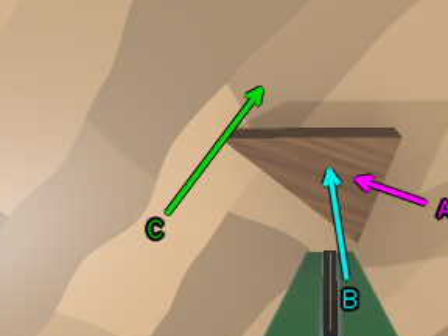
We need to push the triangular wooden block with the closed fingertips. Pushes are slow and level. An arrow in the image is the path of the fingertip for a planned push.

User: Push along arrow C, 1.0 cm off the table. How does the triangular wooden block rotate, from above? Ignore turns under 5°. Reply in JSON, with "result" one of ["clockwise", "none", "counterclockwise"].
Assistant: {"result": "clockwise"}
